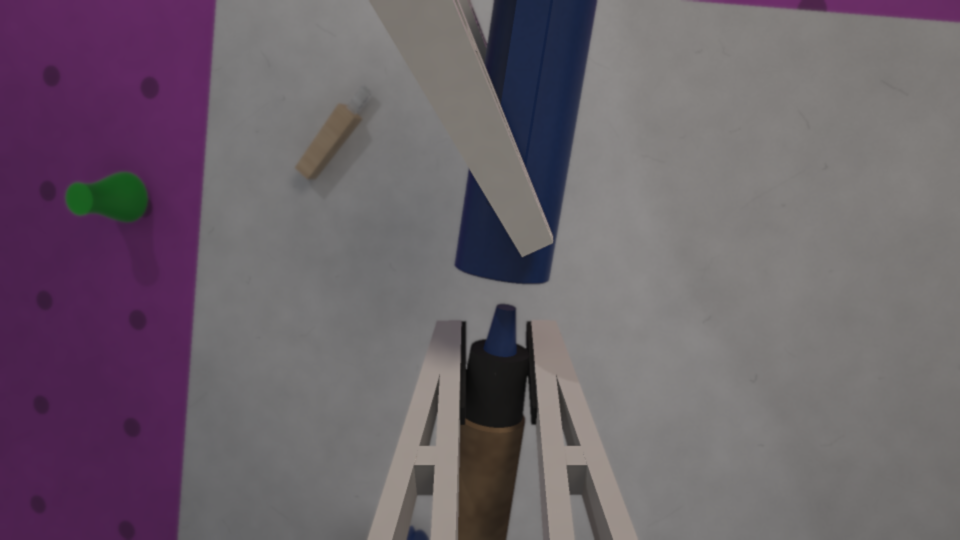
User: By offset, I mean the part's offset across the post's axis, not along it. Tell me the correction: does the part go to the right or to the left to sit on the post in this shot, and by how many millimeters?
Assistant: To the right, 1.6 millimeters
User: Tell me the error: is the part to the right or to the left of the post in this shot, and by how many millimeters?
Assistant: To the left, 1.6 millimeters
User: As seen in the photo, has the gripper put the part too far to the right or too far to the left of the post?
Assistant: It has put it too far to the left.
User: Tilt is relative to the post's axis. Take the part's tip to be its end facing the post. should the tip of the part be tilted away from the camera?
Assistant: yes
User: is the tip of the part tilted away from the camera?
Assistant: no
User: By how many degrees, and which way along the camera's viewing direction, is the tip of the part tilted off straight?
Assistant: 6° toward the camera
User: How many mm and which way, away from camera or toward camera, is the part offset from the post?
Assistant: 3.7 mm toward the camera.
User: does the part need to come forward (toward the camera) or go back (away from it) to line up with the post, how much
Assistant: back, 3.7 mm
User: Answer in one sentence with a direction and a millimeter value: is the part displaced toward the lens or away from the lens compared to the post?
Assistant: It is displaced 3.7 mm toward the lens.
